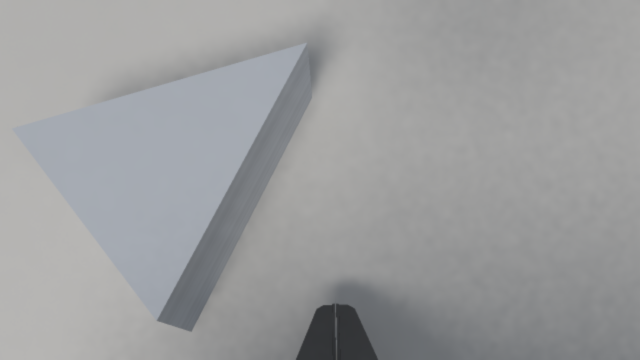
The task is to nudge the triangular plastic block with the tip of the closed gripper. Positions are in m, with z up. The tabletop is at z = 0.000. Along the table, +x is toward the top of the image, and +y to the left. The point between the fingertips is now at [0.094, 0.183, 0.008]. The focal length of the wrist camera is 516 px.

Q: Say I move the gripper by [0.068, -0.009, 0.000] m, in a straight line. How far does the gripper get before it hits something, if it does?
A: All the way
